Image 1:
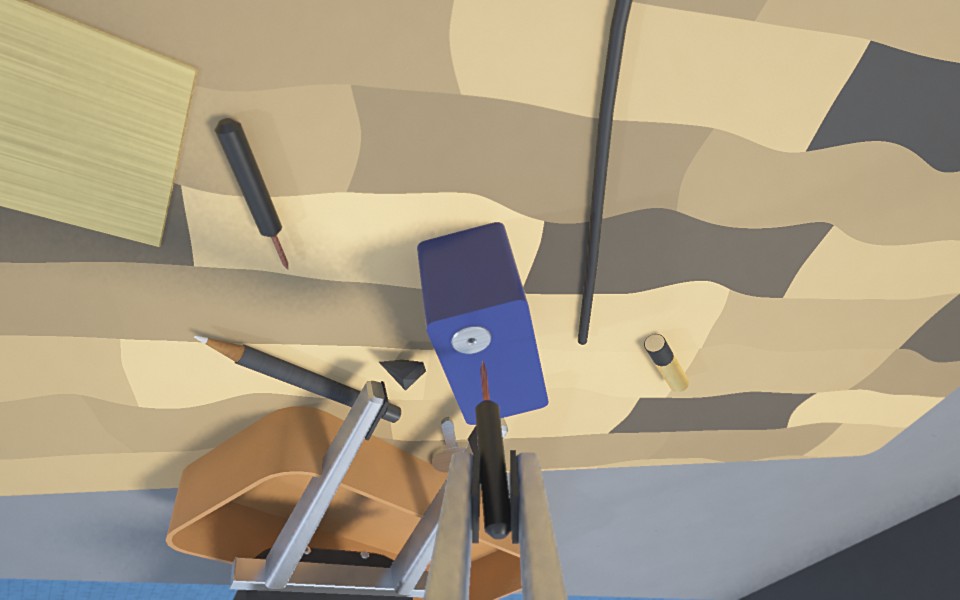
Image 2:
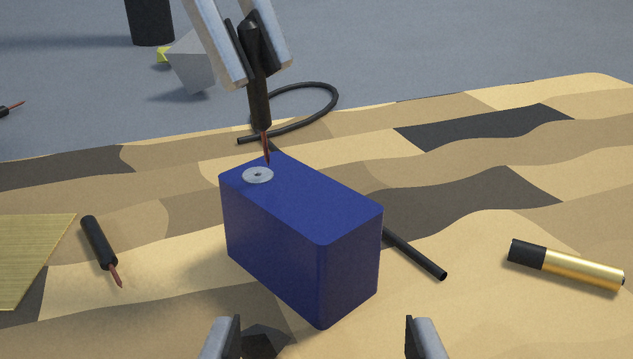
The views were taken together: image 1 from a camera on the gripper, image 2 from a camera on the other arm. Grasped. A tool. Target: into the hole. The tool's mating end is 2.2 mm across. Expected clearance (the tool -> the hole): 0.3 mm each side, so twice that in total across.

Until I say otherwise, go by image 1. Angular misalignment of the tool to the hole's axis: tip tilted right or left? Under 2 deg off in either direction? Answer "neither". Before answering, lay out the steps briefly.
Tip at (482, 361)
50 mm back along its center line: (496, 503)
If it were straight, that would be at (510, 502)
The difference has a component of 14.5 px left
At about 3.63 px/mm, that's 14.5 / 3.63 = 4.0 mm
Its rear end leans asin(4.0 / 50) = 5° that way, so its tip points right
Final answer: right
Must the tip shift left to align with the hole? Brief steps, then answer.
Tip at (482, 361), hole at (471, 341)
Gap along the axis ≈ 5.3 mm
Pushed straight in, it lands at (480, 349)
Its miss has a component of 7.0 px right
Scale that way ≈ 2.92 px/mm
Offset = 7.0 / 2.92 = 2.4 mm
Final answer: yes
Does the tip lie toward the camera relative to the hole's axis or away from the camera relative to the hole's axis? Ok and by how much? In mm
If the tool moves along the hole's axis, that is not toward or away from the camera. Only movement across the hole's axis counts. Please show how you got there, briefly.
Image 1: tip at (482, 361), hole at (471, 341)
Image 2: tip at (268, 165), hole at (257, 173)
Let g be the gap along the axis, d the offset away from image 1's camera, and s the offset to the right in image 1
s ≈ 2.4 mm
In image 1 it looks 7.3 mm out along the axis: 0.77 g + 0.64 d - 0.01 s = 7.3
In image 2 it looks 3.0 mm out along the axis: 0.86 g - 0.44 d + 0.25 s = 3.0
Solving: g = 5.4 mm, d = 5.0 mm
Final answer: away, 5.0 mm
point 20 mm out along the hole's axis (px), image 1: (480, 389)
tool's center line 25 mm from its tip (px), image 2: (260, 110)
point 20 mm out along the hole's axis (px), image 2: (254, 130)
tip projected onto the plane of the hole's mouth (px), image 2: (268, 176)
